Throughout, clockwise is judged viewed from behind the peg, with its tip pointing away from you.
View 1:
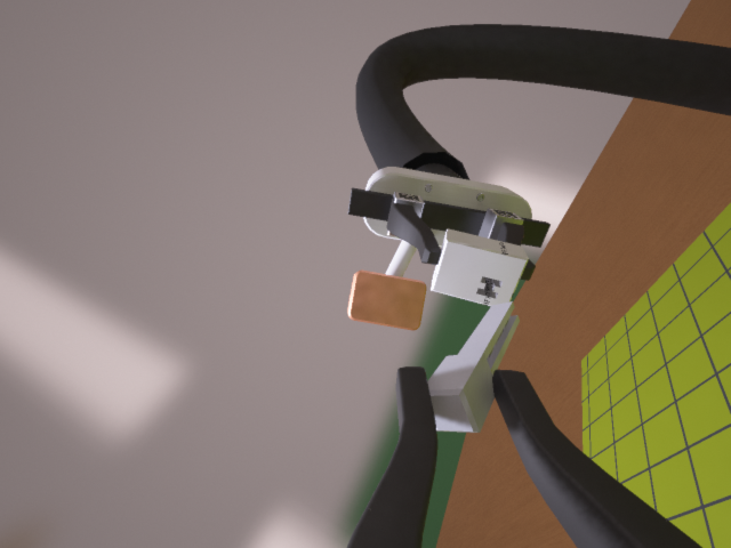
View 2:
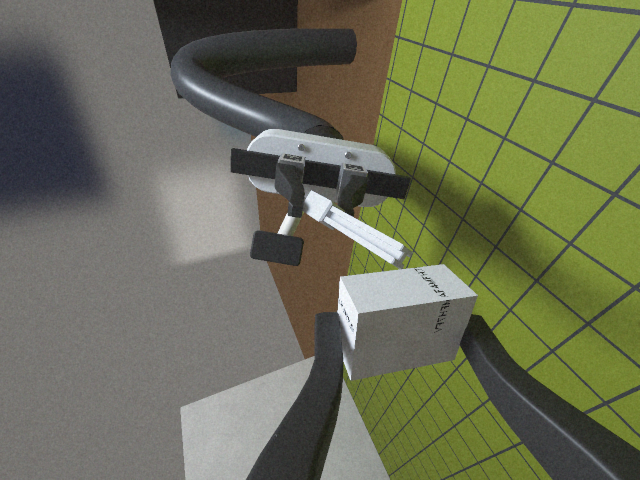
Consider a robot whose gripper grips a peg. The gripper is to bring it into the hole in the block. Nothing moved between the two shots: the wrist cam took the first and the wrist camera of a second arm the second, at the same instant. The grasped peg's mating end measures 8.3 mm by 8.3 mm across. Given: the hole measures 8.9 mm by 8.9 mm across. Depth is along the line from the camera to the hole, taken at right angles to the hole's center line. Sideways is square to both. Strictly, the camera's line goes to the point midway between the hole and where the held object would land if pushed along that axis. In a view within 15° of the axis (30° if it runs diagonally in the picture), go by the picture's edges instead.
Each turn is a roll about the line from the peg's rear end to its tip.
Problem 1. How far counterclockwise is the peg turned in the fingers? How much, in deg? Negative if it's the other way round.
29
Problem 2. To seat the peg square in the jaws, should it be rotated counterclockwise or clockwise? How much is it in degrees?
29° clockwise
